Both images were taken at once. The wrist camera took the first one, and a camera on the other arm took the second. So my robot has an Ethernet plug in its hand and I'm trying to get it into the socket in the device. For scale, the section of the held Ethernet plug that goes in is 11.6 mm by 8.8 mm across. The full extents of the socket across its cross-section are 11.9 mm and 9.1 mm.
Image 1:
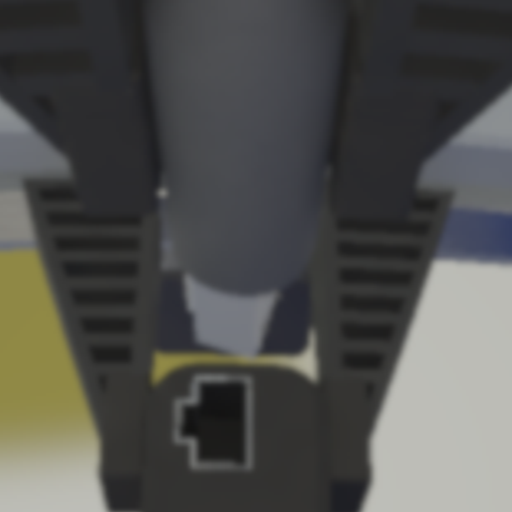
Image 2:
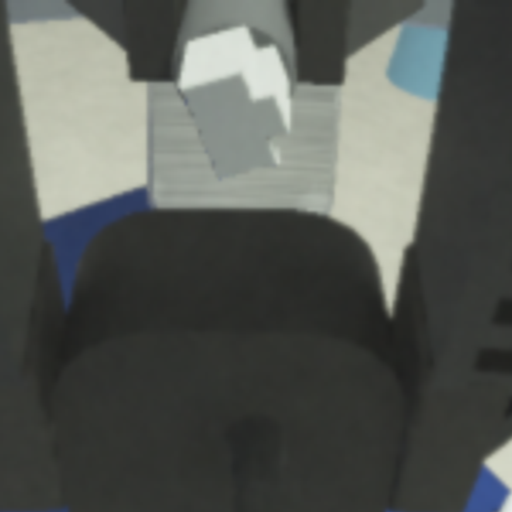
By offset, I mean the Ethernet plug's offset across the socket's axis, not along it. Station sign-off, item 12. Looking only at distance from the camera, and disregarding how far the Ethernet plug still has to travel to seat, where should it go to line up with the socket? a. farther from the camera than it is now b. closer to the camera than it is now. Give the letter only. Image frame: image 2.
a
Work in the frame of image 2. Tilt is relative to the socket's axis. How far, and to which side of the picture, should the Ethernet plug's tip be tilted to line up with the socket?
2° to the right
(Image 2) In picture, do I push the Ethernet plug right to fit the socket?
Yes
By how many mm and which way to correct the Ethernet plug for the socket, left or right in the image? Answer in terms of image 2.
1.8 mm right
